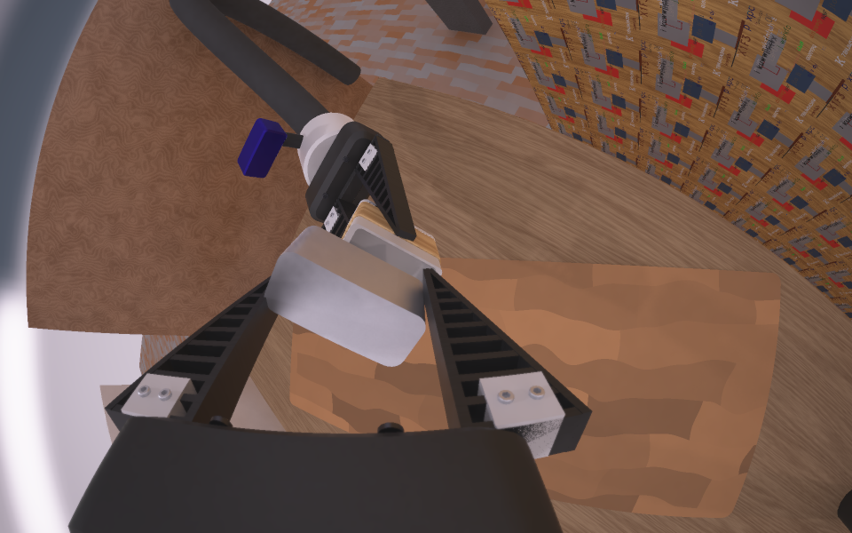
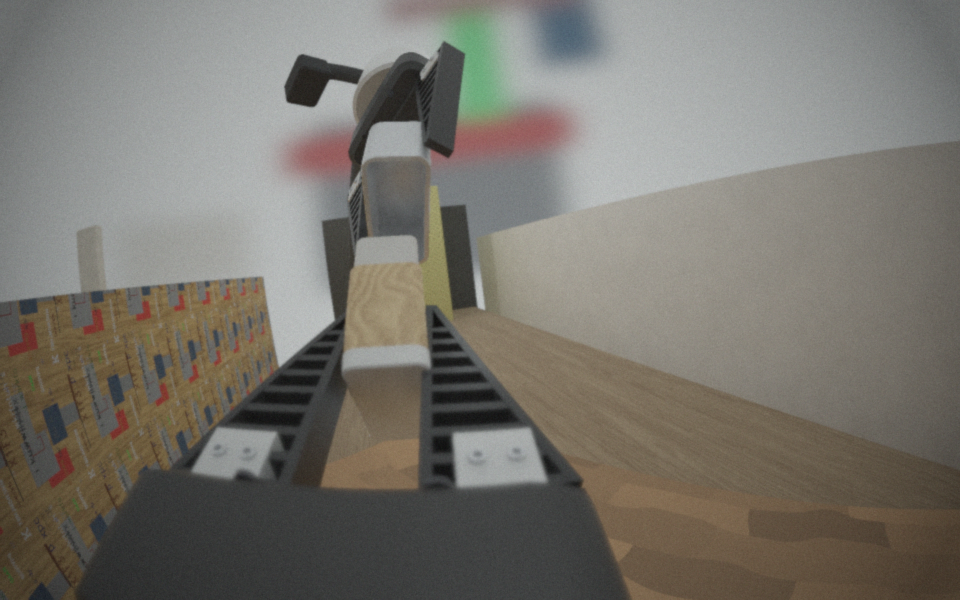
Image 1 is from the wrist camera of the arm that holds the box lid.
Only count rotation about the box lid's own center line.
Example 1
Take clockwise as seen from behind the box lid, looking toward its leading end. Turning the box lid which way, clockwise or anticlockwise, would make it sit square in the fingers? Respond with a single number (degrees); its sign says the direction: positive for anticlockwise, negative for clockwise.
+30
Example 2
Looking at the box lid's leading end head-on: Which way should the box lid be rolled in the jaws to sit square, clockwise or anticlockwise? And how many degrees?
clockwise, 30 degrees
